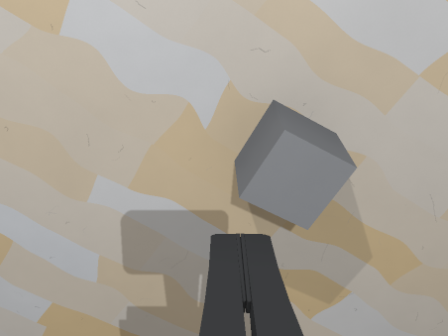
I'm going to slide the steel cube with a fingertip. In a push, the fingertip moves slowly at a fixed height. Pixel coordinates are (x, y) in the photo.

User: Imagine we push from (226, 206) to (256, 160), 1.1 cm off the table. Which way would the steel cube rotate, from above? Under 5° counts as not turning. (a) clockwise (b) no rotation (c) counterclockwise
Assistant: a
